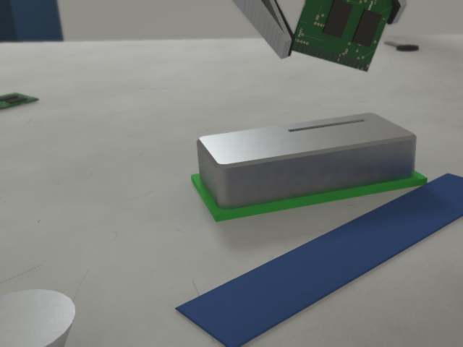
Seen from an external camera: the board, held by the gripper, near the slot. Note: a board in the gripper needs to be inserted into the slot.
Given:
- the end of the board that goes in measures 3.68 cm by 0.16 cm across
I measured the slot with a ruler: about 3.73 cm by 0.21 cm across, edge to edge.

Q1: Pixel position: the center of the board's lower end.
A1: (328, 61)
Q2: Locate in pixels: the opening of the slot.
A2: (328, 125)
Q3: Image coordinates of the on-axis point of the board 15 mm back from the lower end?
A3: (342, 25)
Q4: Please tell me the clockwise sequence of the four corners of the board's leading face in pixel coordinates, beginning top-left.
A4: (288, 49), (365, 71), (367, 72), (290, 50)
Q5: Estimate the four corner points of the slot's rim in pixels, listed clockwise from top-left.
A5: (289, 130), (363, 119), (366, 120), (290, 131)
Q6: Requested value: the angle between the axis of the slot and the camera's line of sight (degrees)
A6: 73°
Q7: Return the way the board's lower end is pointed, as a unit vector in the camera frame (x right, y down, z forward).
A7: [-0.30, 0.90, 0.32]
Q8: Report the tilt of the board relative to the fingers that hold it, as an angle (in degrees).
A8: 55°
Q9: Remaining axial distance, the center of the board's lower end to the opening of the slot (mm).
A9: 33 mm
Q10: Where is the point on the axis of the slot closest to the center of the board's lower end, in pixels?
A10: (328, 52)
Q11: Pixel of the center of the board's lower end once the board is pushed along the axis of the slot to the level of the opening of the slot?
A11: (328, 138)
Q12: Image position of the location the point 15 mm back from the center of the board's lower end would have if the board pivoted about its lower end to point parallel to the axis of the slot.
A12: (328, 23)
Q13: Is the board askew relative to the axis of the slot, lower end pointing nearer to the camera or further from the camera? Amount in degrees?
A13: nearer, 5°
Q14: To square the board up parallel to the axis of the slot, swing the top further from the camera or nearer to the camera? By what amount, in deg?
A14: nearer, 5°
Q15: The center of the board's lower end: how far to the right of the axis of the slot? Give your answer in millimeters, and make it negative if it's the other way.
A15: 0
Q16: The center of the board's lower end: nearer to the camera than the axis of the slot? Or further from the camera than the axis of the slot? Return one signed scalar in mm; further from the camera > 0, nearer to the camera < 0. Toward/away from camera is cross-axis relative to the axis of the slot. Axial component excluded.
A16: -20
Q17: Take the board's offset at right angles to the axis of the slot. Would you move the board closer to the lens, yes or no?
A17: No
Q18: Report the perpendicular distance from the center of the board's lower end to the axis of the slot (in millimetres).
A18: 20 mm
